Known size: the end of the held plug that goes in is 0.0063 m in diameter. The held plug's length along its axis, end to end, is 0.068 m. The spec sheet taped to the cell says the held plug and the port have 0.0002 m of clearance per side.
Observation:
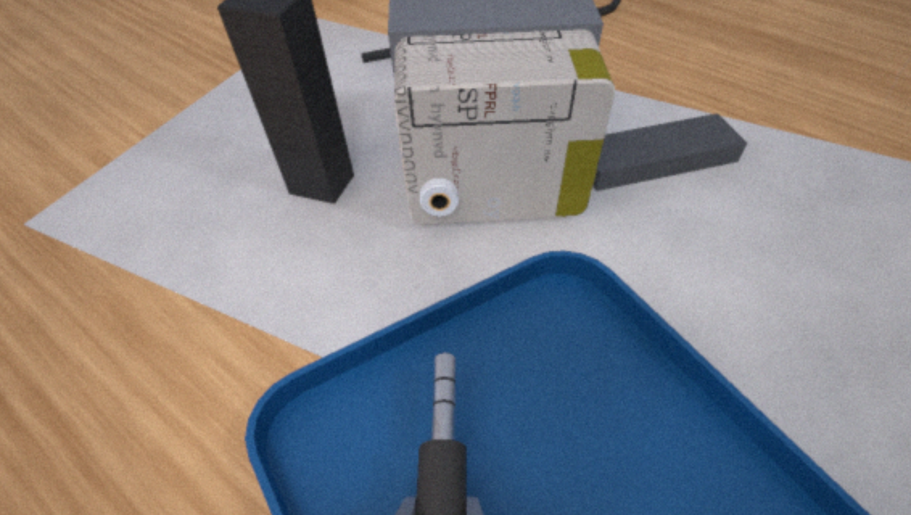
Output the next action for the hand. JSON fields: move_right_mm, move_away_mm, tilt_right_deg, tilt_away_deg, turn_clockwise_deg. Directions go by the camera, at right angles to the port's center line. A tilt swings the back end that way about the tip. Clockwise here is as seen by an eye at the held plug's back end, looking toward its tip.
{"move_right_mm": 0.6, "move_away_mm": 0.4, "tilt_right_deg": 4, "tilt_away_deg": 0, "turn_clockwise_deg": 0}
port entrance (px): (439, 201)
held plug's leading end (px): (445, 356)
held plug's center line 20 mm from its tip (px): (443, 415)
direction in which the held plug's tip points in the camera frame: [-0.01, -0.84, 0.54]
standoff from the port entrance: 71.5 mm
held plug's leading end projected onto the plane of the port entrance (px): (438, 201)
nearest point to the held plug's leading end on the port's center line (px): (447, 357)
